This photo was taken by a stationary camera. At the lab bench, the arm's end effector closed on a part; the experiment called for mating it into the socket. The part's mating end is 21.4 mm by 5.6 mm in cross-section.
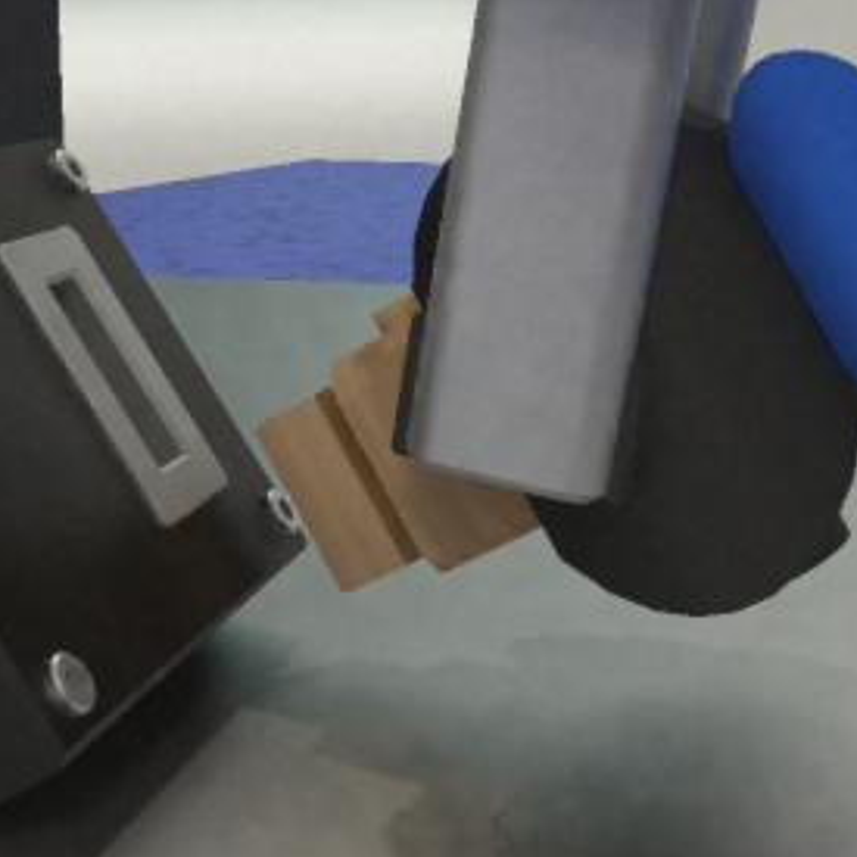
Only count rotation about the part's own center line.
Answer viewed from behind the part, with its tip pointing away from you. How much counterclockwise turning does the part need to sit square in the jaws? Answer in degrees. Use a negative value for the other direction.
1
